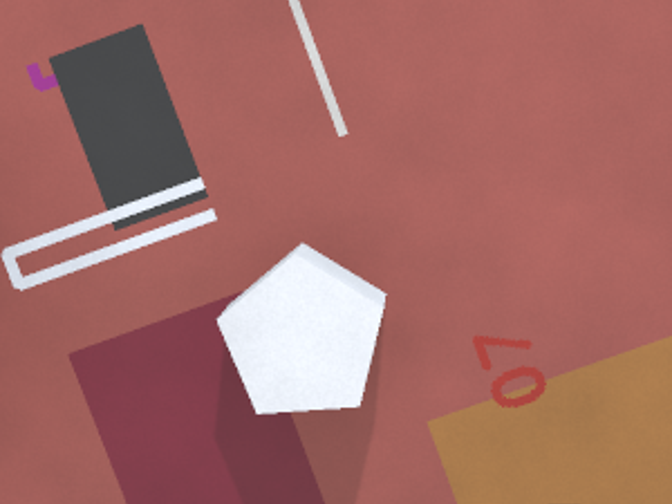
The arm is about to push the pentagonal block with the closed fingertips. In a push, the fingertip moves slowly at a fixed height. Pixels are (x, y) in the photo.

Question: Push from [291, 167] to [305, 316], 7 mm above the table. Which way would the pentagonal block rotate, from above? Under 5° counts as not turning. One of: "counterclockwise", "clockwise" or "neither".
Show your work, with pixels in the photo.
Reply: In the photo, it goes mostly down.
The center of mass is at [305, 332].
The push's line passes through the center of mass.
Pushing down, through the center of mass, slides it with almost no turn.
Answer: neither
